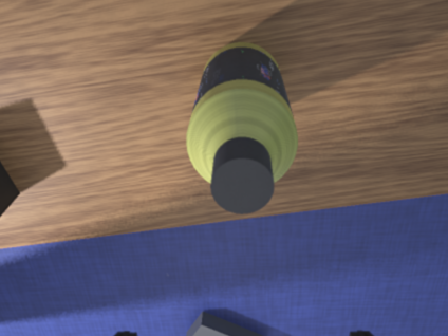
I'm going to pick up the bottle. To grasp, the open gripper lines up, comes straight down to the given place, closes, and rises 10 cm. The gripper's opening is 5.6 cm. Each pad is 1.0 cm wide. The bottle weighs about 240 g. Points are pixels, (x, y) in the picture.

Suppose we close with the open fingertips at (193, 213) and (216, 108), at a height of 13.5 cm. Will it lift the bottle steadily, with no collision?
No.
